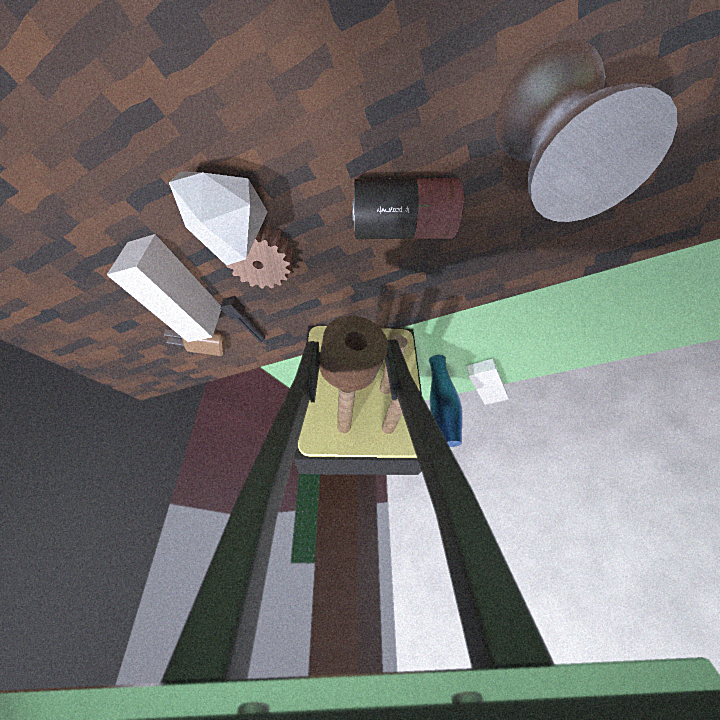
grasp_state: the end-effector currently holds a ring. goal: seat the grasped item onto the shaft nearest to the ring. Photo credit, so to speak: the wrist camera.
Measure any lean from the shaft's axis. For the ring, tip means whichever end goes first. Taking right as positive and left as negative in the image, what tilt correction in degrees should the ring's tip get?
8°

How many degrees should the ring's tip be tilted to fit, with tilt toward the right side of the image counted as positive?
8°

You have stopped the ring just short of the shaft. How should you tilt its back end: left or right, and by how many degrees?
Left, 8°
